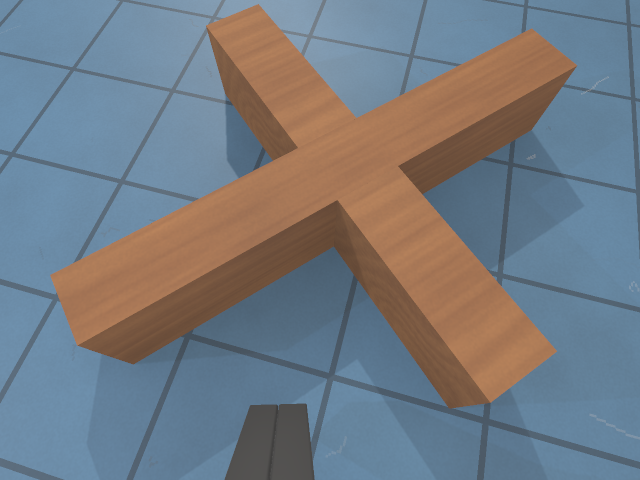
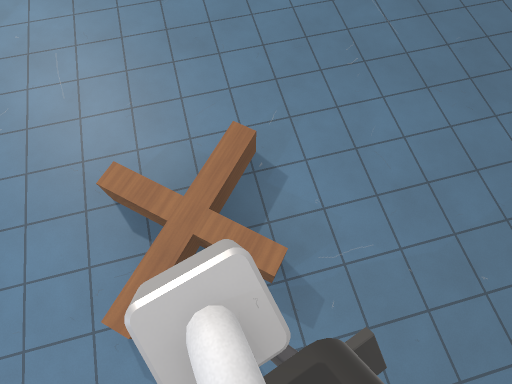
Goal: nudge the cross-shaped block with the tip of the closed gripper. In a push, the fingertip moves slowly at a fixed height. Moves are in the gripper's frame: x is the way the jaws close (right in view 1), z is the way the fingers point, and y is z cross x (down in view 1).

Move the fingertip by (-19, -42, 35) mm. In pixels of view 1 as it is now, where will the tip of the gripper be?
(219, 226)

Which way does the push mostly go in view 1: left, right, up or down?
up

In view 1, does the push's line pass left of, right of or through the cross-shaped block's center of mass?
Left of it

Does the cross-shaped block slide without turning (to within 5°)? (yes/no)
no

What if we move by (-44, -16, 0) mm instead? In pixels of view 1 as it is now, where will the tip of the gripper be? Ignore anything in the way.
(88, 371)

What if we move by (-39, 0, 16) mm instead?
(146, 387)

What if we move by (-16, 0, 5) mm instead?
(220, 410)

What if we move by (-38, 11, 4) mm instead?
(136, 452)
